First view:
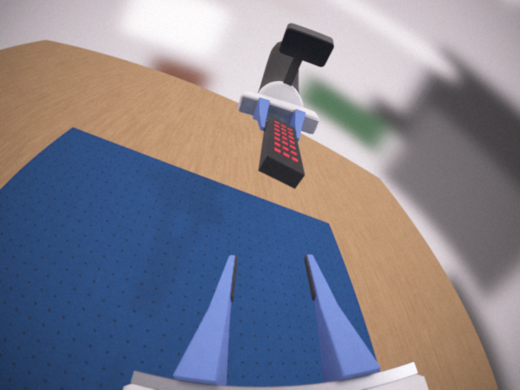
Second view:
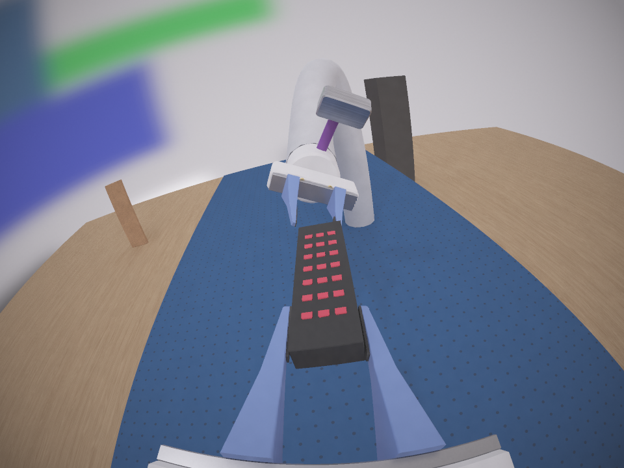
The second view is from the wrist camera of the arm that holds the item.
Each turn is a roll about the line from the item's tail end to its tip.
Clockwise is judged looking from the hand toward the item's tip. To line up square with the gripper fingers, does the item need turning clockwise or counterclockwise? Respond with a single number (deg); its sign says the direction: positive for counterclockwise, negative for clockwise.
-11
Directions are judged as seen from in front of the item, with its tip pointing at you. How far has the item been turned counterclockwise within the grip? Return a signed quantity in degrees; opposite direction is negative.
-11
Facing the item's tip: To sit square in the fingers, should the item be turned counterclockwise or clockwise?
Counterclockwise
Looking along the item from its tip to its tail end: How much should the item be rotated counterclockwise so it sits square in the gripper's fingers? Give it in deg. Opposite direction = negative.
11
